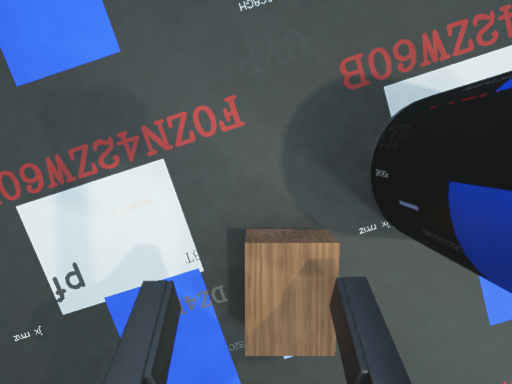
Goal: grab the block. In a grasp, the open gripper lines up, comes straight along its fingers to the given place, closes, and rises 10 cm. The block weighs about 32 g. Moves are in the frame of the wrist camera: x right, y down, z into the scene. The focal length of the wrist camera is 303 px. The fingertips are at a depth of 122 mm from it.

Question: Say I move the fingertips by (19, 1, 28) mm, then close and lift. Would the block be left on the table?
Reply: No.
